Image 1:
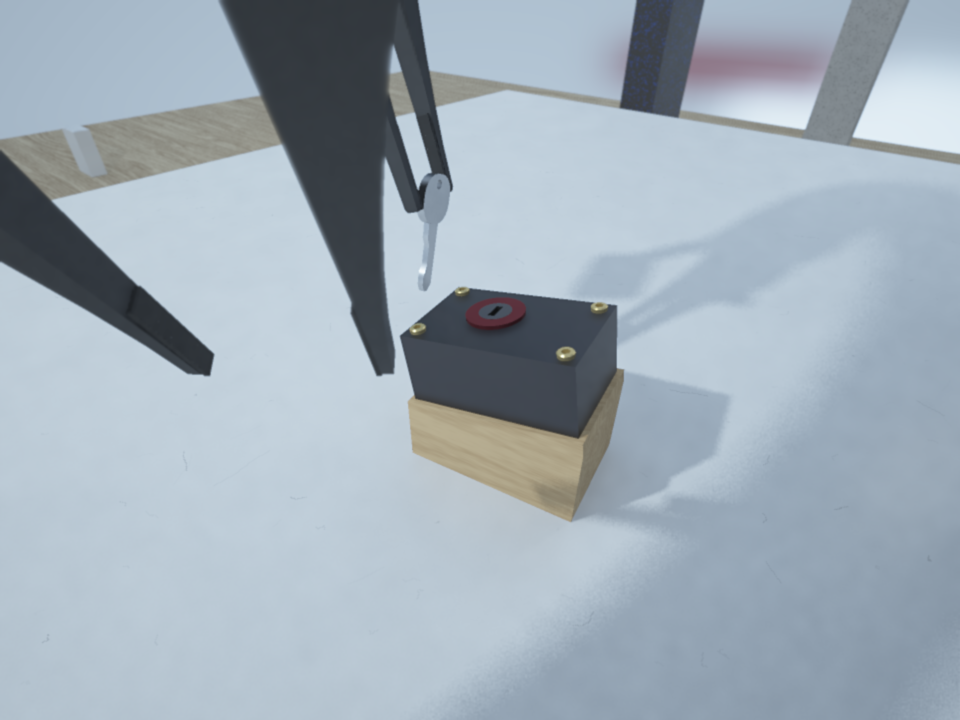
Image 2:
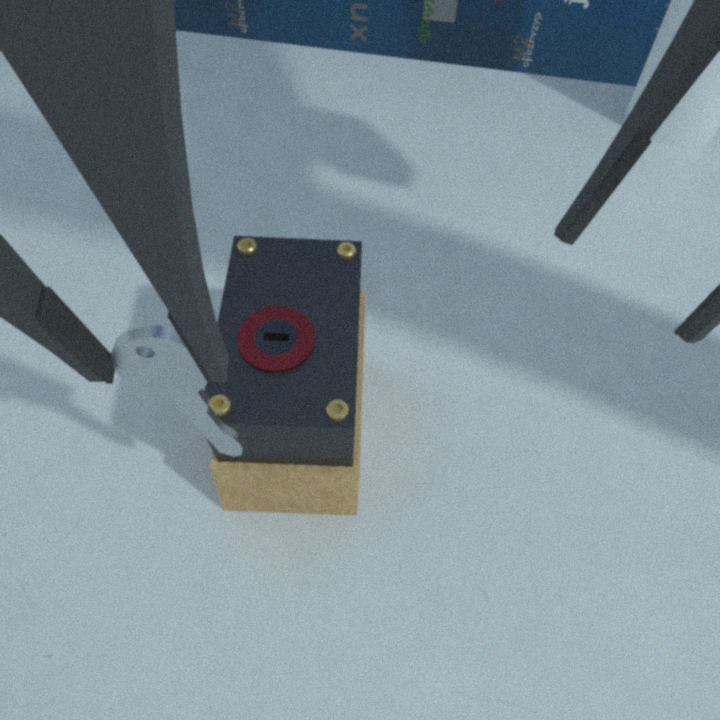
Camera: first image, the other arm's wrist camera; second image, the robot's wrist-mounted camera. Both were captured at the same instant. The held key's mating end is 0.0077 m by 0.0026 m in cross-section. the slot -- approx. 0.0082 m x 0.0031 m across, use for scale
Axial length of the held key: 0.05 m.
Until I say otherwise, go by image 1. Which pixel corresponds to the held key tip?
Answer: (422, 290)
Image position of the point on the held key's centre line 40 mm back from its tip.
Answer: (433, 198)
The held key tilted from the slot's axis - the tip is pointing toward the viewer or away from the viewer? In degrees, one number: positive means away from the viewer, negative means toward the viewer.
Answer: -10
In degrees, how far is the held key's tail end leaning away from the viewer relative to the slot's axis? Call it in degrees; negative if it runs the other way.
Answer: 10
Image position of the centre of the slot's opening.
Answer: (495, 311)
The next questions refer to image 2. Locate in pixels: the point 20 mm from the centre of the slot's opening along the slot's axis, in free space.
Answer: (269, 298)
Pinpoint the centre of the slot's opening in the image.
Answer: (276, 337)
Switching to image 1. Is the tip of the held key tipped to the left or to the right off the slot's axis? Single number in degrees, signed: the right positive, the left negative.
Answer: -18
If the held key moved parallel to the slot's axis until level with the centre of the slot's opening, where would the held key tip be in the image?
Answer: (423, 294)
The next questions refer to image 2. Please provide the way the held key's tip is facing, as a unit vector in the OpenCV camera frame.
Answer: [0.28, 0.61, 0.74]
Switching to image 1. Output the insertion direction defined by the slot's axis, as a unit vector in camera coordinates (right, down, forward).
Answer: [0.13, 0.83, 0.54]
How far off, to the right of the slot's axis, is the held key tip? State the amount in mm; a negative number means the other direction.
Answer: -28.8
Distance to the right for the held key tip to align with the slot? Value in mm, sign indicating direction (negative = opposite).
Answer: 28.8
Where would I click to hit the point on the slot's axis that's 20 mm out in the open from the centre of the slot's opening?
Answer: (489, 264)
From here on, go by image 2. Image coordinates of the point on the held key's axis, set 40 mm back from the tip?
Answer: (161, 362)
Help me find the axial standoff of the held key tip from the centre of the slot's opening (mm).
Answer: 1.7 mm
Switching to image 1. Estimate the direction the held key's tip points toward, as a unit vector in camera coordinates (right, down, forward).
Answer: [-0.16, 0.92, 0.36]
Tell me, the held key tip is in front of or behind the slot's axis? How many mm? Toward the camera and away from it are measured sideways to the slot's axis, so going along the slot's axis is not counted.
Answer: behind, 28.4 mm
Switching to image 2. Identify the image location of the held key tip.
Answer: (238, 451)
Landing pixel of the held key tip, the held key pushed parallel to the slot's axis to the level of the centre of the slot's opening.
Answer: (239, 454)
